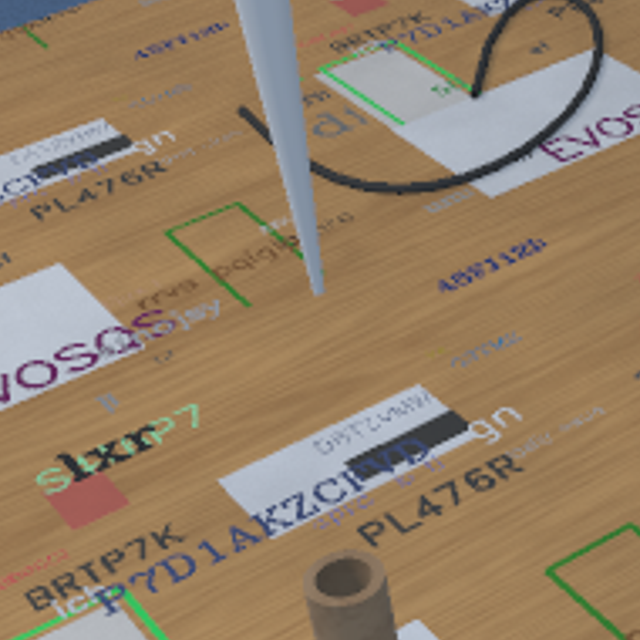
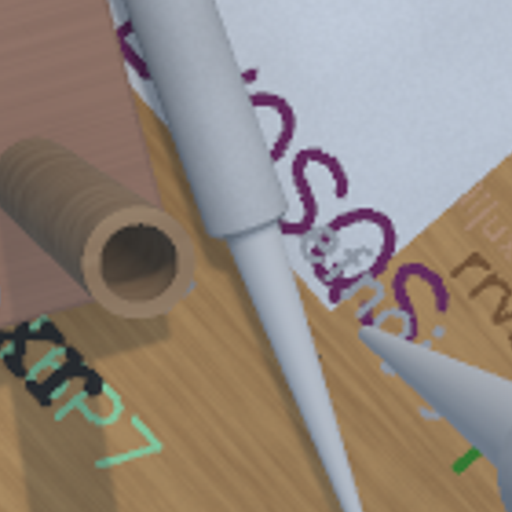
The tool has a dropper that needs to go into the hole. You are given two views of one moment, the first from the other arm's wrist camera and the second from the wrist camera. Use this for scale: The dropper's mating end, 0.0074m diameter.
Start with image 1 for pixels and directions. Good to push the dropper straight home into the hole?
Not yet. Shift the dropper 4 mm to the left and 12 mm nearer to the camera. Then push it straight in.
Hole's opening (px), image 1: (343, 577)
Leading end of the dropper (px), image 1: (318, 291)
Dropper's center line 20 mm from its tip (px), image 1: (293, 157)
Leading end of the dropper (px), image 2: (367, 333)
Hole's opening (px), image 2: (138, 263)
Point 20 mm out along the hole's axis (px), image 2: (178, 294)
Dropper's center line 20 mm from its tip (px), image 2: (438, 378)
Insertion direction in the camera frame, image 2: [-0.02, -0.10, 0.99]
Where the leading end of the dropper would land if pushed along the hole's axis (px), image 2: (259, 265)
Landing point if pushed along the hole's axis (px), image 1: (362, 518)
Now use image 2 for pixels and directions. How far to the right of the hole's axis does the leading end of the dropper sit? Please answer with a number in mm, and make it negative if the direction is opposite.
12
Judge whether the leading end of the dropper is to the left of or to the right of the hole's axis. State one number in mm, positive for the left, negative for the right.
-12
